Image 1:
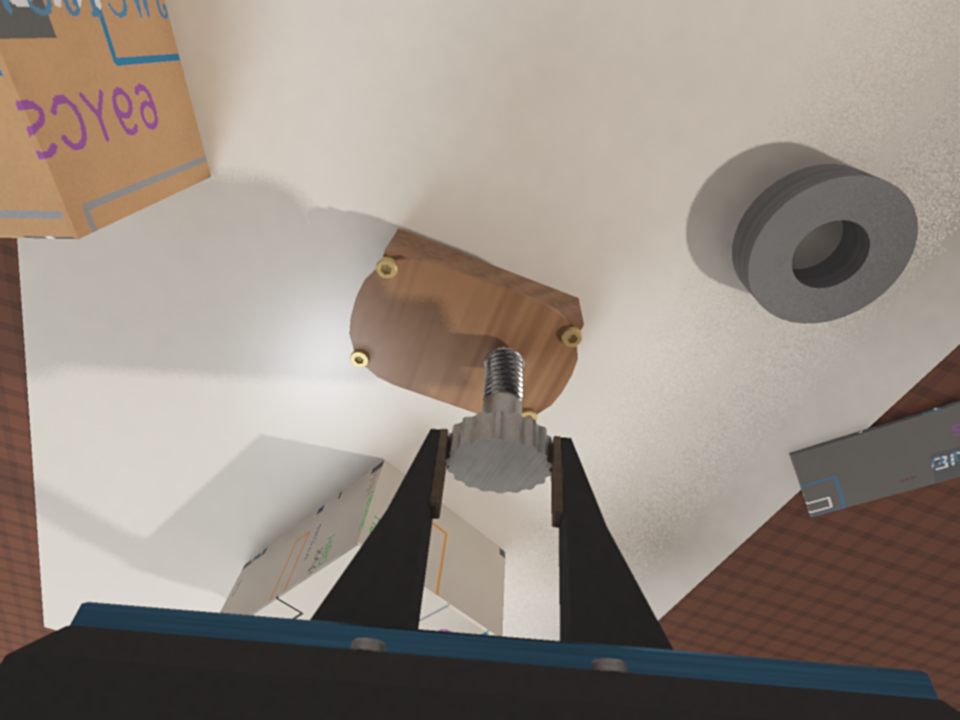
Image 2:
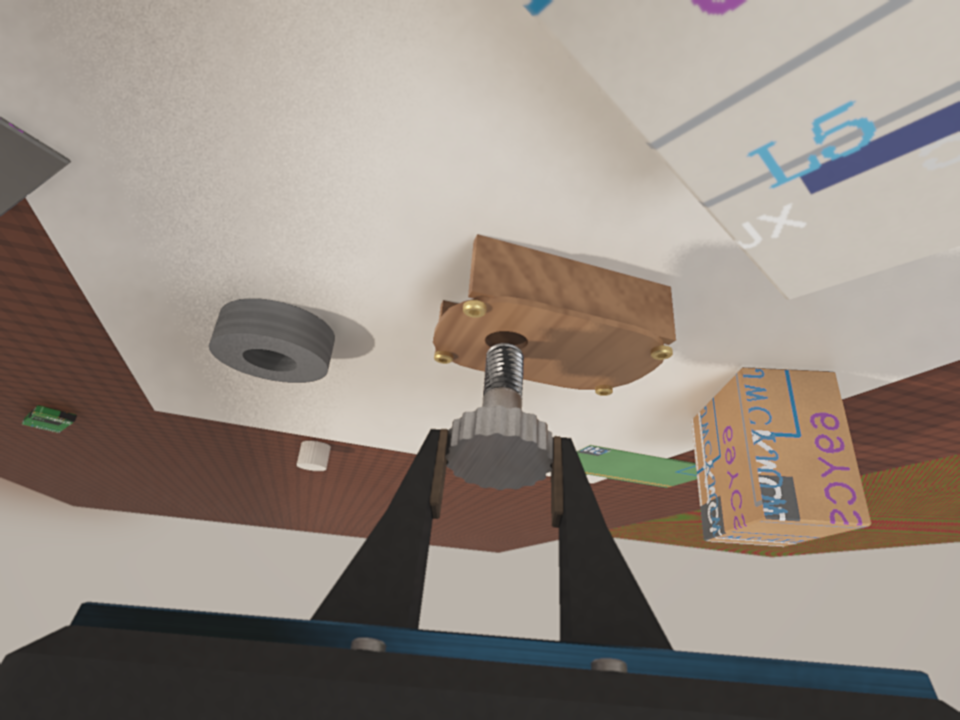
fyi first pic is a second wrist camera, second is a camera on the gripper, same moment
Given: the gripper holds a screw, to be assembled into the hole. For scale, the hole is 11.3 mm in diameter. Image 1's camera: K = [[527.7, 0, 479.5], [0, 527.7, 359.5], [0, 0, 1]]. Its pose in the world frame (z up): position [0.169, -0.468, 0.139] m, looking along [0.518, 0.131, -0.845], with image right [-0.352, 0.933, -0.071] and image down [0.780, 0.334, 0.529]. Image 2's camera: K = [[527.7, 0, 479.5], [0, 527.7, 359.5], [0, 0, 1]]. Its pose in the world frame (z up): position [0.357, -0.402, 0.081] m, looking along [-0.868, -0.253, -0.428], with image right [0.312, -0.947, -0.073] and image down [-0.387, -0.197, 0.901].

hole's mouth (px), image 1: (504, 365)
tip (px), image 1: (504, 359)
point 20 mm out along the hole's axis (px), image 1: (501, 410)
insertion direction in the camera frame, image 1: [0.07, -0.53, 0.85]
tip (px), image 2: (505, 355)
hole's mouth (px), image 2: (506, 341)
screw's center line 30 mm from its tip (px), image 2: (499, 454)
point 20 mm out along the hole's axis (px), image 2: (502, 414)
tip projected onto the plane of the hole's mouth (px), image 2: (505, 347)
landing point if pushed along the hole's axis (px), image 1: (505, 355)

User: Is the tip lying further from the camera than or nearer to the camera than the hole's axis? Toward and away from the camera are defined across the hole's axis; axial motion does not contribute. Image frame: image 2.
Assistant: further

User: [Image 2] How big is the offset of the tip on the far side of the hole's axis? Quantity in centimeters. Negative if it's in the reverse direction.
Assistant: 0.3

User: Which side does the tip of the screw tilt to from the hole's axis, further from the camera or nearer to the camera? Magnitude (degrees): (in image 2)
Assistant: further, 16°

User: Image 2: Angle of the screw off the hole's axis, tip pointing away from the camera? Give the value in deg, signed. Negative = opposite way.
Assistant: 16
